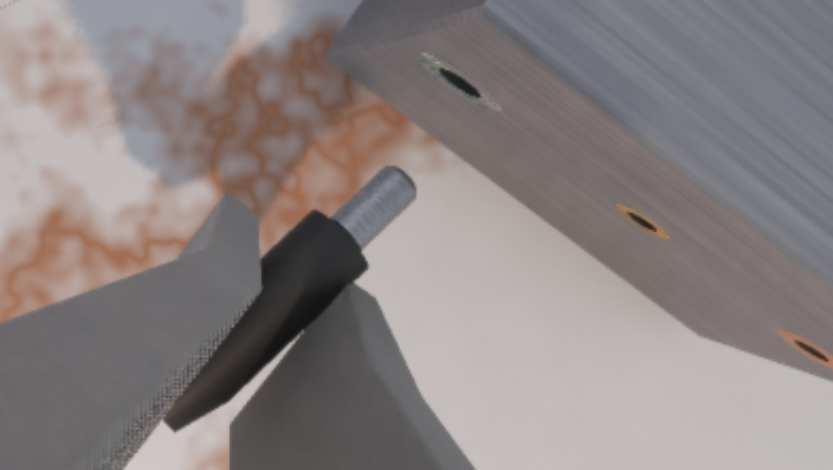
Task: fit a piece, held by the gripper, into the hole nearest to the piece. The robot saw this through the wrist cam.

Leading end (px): (404, 178)

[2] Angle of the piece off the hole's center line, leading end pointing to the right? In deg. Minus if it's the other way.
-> 11.2

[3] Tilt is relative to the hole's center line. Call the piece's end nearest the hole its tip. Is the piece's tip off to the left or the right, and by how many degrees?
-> The right, 11.2°
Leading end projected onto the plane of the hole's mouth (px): (464, 93)
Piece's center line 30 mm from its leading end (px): (224, 348)
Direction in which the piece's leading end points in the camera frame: [0.72, -0.68, 0.13]

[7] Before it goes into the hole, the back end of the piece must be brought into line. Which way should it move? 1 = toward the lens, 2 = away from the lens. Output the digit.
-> 2
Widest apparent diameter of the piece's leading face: 32 px
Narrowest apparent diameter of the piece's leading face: 9 px

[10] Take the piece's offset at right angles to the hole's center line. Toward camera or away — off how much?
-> 3.5 mm away from the camera.

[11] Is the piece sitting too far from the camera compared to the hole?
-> Yes
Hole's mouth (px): (459, 82)
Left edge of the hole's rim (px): (438, 68)

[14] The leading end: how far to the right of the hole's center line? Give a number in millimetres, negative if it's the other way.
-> 1.2
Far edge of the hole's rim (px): (456, 87)
